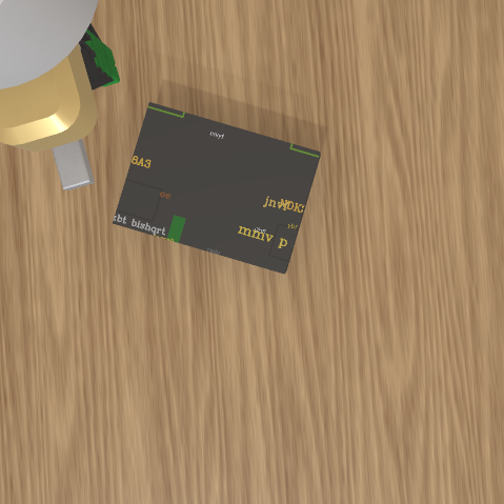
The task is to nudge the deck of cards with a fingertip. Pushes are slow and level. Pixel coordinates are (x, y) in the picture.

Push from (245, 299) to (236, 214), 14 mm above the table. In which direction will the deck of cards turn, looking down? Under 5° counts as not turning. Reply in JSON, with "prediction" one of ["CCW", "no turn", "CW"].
{"prediction": "CCW"}
